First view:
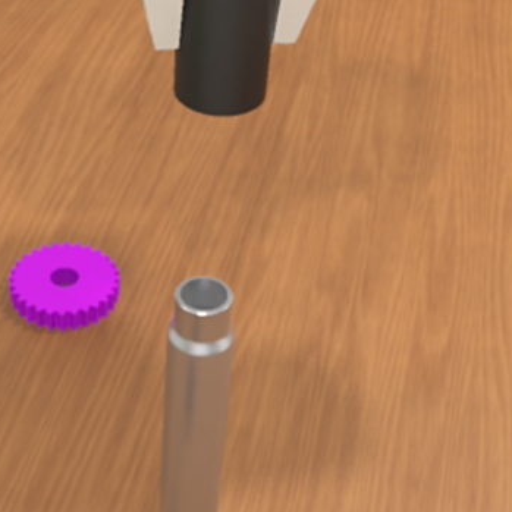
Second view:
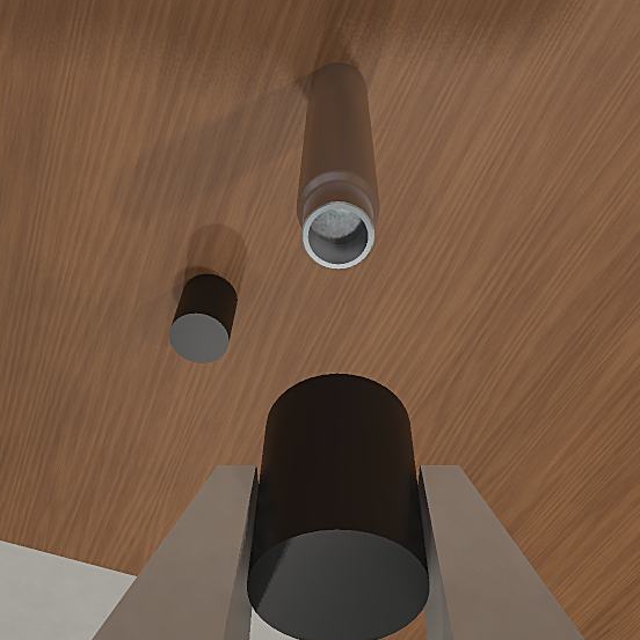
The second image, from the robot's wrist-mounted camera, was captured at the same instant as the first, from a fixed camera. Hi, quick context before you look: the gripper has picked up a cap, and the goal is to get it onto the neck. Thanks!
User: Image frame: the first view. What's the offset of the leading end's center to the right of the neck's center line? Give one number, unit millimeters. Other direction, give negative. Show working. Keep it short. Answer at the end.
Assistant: Leading end at [219, 92], neck at [203, 294]
Gap along the axis ≈ 56.9 mm
Pushed straight on, it lands at [204, 296]
Its miss has a component of 1.0 px to the right
Scale that way ≈ 4.14 px/mm
Offset = 1.0 / 4.14 = 0.2 mm
Answer: 0.2

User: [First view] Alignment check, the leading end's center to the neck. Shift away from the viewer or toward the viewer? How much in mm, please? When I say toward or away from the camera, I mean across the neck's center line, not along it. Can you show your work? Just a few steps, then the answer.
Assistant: The first view: leading end at [219, 92], neck at [203, 294]
The second view: leading end at [338, 430], neck at [338, 237]
Let g be the gap along the axis, d the offset away from the first view's camera, and s the offset to the right in the first view
s ≈ 0.2 mm
In the first view it looks 41.9 mm out along the axis: 0.75 g + 0.67 d = 41.9
In the second view it looks 25.2 mm out along the axis: 0.43 g - 0.88 d + 0.21 s = 25.2
Solving: g = 56.7 mm, d = -0.9 mm
Answer: 0.9 mm away
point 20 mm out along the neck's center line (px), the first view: [208, 229]
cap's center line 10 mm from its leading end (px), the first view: [222, 49]
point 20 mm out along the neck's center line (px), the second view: [338, 288]
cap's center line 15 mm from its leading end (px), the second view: [338, 512]
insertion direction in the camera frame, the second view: [0.00, -0.62, 0.79]
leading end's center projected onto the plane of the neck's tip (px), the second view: [338, 241]
